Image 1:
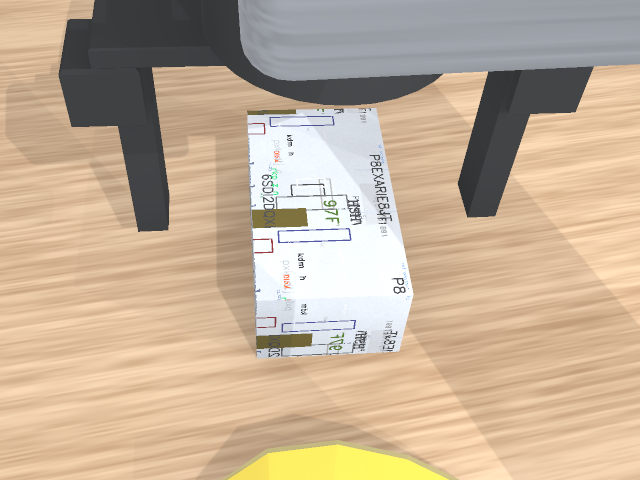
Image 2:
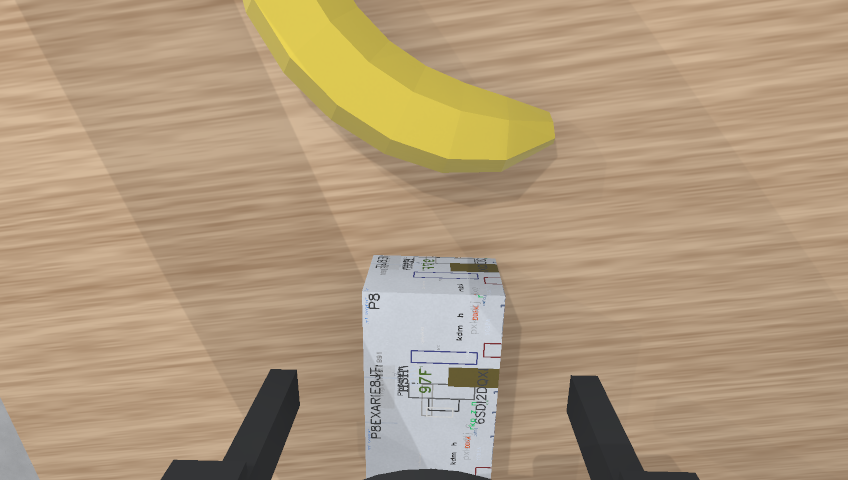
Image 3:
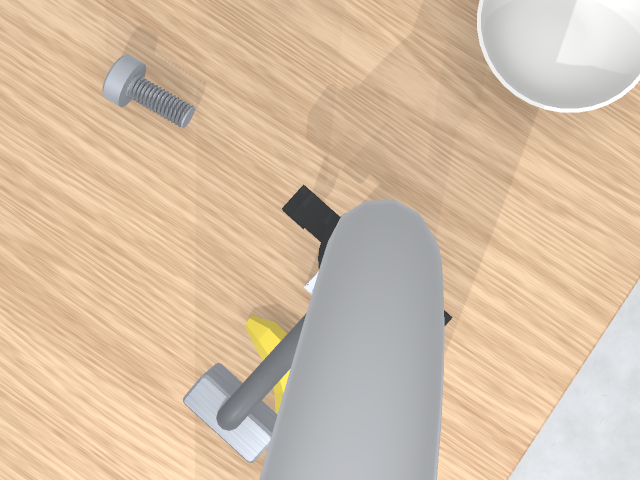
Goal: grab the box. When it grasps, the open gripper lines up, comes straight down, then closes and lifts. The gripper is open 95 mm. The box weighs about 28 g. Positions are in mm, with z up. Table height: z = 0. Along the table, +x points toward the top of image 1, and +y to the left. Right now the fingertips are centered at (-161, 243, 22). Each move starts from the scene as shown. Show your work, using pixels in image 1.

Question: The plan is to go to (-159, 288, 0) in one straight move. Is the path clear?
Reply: Path of the gripper's tip: (318, 209) to (183, 243)
Height above the table: 22 mm to 0 mm
After 28 mm, a finger hits the box at (386, 162).
Answer: No.

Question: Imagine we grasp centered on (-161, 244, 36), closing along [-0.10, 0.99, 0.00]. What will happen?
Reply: Open fingertips: (162, 183) and (467, 172)
Their height above the table: 36 mm
Way in: clear.
Between the pads: nothing. They close 5 mm short of it.
Answer: The fingers miss it, and close on air.

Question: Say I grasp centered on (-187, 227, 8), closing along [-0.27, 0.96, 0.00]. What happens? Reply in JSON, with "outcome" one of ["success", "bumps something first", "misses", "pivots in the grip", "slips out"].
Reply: Open fingertips: (218, 331) and (503, 275)
Their height above the table: 8 mm
Way in: clear.
The fingers overlap it by 23 mm from their tips.
Width at the pads: 44 mm
Once gripped, the pads press on it head-on.
Weight: about 28 g
Center of mass: (320, 226), 29 mm horizontally from the middle of where it's gripped
The pads can hold that.
Answer: {"outcome": "success"}

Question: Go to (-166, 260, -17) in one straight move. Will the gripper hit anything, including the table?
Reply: Path of the gripper's tip: (318, 209) to (263, 290)
Height above the table: 22 mm to -17 mm
After 25 mm, a finger hits the table at (119, 280).
Answer: Yes.

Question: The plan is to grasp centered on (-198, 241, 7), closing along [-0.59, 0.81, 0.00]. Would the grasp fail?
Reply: Open fingertips: (187, 410) and (437, 263)
Their height above the table: 7 mm
Way in: clear.
The fingers overlap it by 24 mm from their tips.
They meet a corner or a slope.
That's too steep for friction to hold.
Answer: Yes
